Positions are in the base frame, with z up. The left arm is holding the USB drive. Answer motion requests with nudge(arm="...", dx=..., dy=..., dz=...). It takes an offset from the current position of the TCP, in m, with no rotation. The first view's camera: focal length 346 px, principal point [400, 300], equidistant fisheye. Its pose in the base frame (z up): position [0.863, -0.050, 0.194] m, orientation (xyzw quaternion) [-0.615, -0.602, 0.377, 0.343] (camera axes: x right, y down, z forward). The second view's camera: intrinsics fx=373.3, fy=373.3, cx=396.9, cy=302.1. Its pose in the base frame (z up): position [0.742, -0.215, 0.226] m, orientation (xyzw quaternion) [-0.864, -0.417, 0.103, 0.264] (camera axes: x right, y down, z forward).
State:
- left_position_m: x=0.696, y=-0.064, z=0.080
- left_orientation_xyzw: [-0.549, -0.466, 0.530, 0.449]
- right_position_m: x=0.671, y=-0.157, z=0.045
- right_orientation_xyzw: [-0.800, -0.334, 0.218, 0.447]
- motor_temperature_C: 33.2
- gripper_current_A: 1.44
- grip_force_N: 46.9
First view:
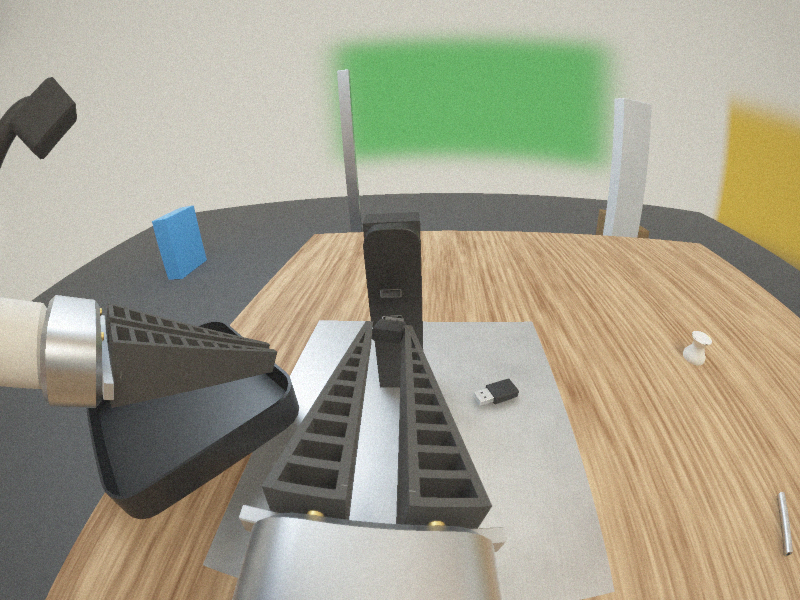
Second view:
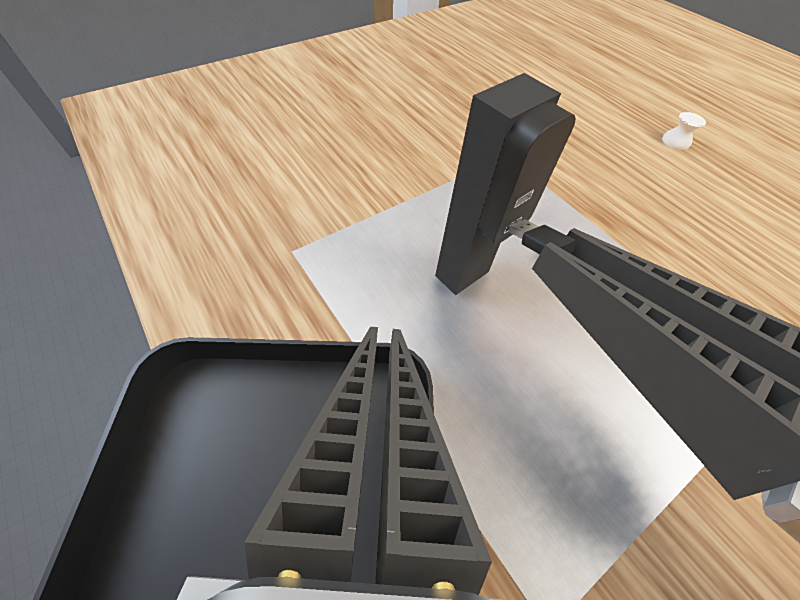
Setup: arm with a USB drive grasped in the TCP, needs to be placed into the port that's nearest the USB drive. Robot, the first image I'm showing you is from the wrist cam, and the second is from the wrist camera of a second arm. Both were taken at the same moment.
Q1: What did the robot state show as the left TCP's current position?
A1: x=0.696, y=-0.064, z=0.080

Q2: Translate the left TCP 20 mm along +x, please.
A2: nudge(arm="left", dx=0.020, dy=0.000, dz=0.000)
